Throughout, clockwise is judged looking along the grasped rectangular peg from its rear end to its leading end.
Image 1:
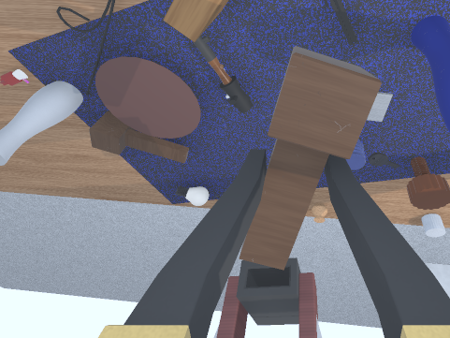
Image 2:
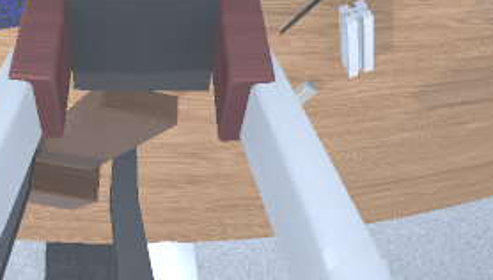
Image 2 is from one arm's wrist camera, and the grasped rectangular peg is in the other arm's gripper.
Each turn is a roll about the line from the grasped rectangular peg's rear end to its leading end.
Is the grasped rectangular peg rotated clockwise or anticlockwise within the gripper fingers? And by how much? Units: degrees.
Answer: Clockwise, 0.4°
